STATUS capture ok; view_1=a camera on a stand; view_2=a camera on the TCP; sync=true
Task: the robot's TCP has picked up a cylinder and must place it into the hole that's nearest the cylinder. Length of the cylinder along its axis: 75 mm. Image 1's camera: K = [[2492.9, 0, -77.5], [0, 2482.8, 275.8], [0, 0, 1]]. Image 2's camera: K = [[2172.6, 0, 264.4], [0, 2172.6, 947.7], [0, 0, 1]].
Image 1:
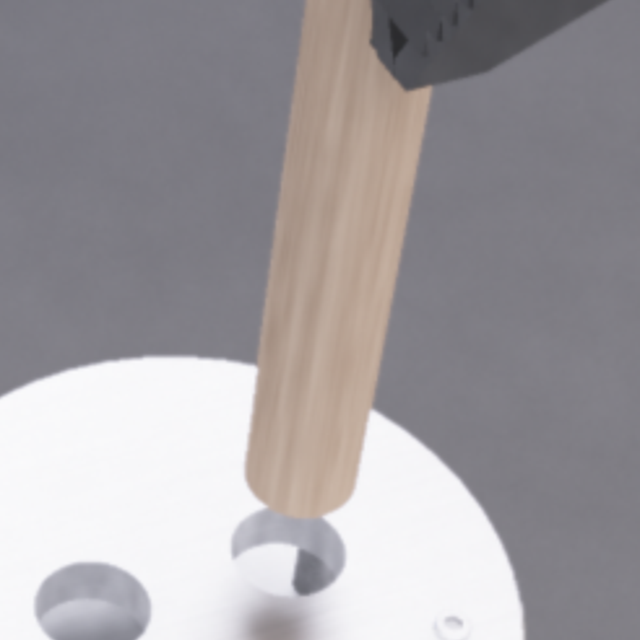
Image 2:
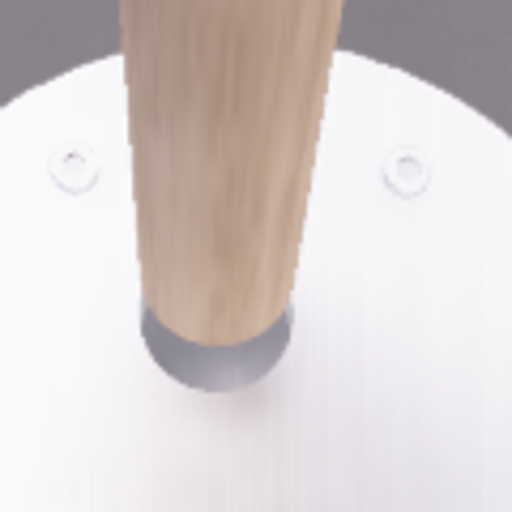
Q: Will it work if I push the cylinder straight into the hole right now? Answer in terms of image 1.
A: Yes. It's lined up and straight, so guide it straight in.
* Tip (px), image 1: [300, 474]
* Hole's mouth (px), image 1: [288, 550]
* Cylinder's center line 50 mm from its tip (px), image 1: [358, 114]
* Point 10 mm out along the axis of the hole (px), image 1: [298, 490]
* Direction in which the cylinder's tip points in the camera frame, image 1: [0.01, 0.70, 0.72]
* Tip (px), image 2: [217, 266]
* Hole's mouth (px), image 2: [216, 314]
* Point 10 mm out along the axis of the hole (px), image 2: [217, 276]
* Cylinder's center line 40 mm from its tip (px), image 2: [227, 48]
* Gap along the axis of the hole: 12.7 mm
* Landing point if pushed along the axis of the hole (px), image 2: [216, 315]
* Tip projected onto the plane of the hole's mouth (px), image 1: [287, 550]
